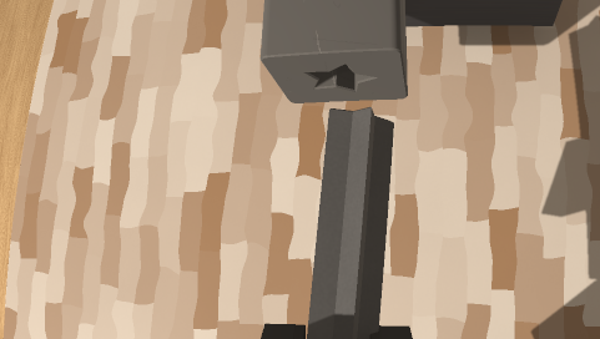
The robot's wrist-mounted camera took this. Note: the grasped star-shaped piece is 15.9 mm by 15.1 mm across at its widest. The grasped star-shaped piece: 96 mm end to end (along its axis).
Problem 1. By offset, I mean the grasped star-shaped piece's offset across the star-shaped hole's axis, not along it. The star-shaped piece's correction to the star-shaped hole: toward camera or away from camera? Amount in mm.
Away from camera, 12.8 mm.
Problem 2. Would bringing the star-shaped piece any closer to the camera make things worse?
Yes
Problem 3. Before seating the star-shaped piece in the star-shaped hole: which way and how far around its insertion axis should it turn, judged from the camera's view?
counterclockwise 9.4°
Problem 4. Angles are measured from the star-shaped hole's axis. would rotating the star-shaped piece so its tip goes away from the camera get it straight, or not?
no
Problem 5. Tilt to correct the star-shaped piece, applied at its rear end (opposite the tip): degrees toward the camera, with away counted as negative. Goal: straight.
-3.1°
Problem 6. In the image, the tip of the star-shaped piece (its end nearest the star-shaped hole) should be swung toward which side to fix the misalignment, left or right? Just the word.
left
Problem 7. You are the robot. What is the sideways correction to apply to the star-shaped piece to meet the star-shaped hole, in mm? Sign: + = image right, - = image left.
-4.9 mm
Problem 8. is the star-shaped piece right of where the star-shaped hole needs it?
yes
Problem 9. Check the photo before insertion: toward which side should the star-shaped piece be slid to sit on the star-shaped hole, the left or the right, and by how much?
The left, 4.9 mm
